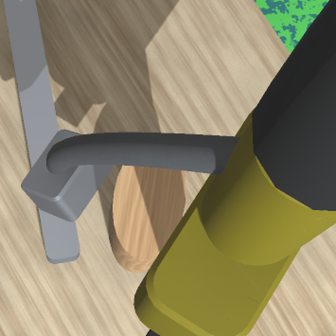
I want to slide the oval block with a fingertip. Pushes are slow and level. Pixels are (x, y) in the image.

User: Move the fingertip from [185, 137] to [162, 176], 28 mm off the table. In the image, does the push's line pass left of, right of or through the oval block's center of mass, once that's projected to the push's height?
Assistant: Through it

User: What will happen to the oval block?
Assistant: It slides along with almost no turn.
